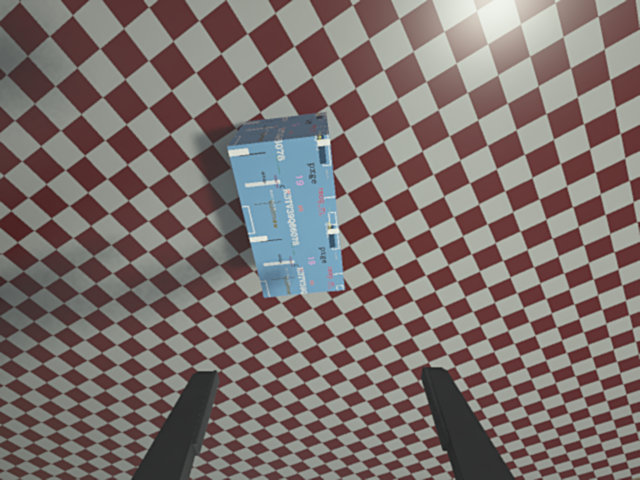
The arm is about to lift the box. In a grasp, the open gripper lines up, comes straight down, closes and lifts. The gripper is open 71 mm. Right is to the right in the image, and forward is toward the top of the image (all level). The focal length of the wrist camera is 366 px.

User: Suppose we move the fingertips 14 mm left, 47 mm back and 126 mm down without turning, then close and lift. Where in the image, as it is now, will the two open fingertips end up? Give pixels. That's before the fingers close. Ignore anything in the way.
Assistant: [248, 272] and [348, 271]

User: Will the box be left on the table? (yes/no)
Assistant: yes

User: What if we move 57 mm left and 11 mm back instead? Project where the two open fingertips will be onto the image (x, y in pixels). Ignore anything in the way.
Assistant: [64, 397] and [260, 394]

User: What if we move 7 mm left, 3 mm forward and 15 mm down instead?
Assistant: [208, 337] and [395, 334]

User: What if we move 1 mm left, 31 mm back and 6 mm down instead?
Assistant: [229, 413] and [404, 410]

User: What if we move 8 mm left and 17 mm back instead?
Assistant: [203, 406] and [393, 402]

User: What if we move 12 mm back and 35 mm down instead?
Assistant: [239, 328] and [398, 326]

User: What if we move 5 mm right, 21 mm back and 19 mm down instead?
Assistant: [248, 370] and [415, 367]
